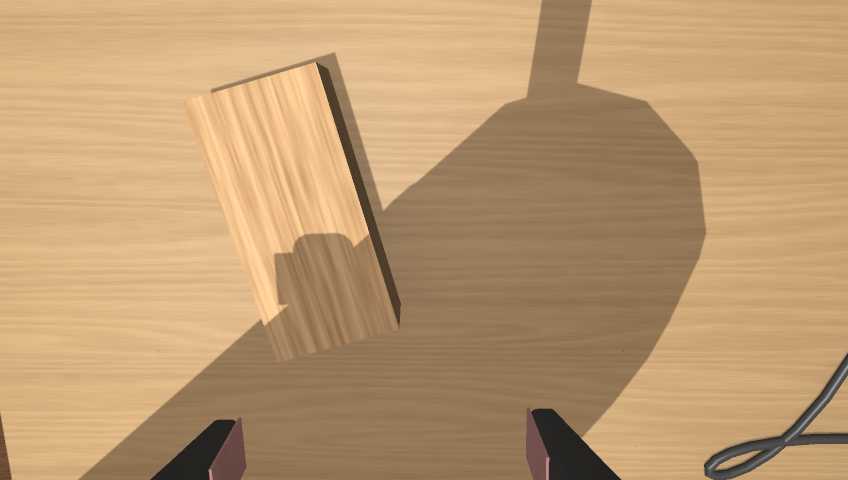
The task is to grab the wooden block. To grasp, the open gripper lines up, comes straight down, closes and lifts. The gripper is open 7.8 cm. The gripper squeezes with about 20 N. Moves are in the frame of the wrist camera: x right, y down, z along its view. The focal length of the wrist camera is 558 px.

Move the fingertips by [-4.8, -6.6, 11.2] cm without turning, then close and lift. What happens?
It's held firmly, and lifts cleanly.

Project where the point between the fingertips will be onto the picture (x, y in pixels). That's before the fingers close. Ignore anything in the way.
[301, 215]

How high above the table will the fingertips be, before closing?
2.1 cm

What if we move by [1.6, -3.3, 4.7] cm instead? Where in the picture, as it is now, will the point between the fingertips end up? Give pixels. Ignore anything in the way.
[438, 300]

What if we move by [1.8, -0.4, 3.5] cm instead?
[446, 388]

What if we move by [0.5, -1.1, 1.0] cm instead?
[405, 387]
